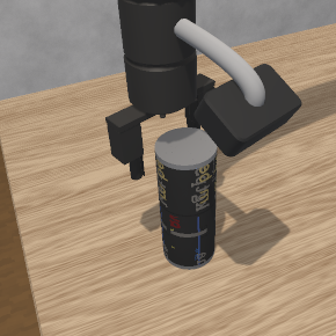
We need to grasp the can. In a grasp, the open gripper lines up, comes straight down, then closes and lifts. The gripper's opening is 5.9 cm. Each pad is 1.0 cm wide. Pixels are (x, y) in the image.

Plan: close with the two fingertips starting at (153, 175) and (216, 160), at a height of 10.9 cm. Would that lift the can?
Yes
